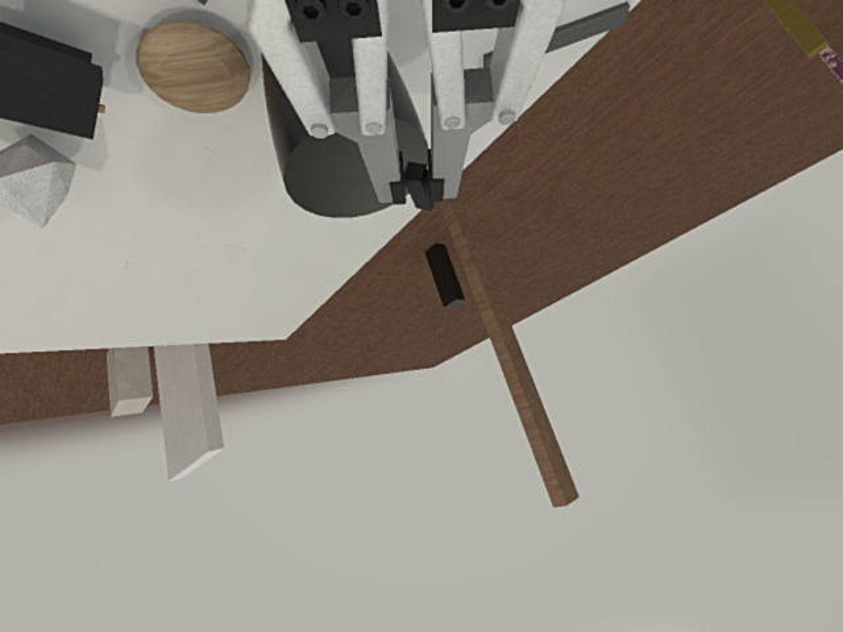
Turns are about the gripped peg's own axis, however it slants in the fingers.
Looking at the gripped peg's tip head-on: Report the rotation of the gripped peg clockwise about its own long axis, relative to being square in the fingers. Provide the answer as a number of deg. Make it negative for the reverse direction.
-20.0
